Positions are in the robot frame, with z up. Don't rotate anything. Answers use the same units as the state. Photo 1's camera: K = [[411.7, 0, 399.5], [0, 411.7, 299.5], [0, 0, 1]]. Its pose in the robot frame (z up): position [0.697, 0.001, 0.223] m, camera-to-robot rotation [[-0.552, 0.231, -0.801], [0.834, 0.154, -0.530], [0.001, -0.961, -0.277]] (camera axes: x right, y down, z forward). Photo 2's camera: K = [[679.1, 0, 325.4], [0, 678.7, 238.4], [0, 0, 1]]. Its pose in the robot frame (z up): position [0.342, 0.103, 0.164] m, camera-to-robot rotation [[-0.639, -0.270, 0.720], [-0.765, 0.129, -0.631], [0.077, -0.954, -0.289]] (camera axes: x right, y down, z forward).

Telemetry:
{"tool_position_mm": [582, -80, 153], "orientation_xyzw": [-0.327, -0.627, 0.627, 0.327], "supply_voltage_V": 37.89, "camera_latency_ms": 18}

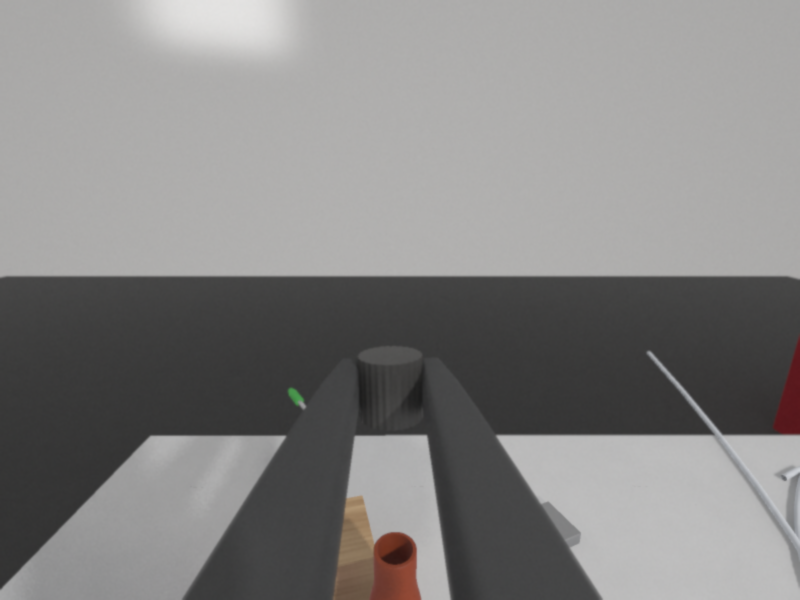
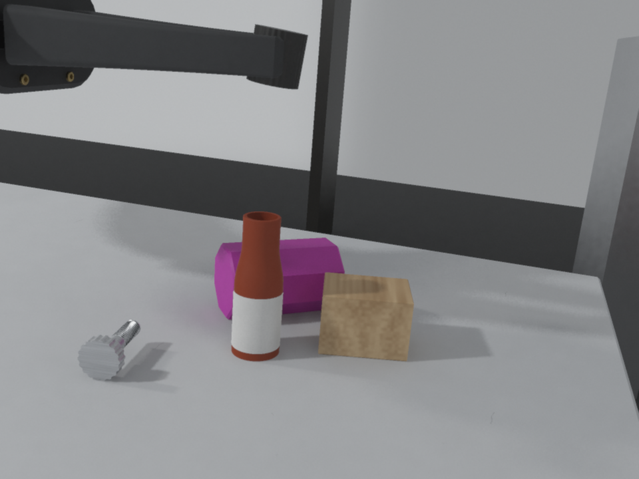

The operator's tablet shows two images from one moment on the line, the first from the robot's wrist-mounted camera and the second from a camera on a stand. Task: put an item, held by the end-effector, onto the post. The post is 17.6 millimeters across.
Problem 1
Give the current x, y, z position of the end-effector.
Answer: [582, -80, 153]
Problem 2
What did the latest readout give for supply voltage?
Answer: 37.89 V
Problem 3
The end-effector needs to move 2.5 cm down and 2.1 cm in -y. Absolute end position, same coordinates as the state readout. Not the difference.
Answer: [582, -101, 128]
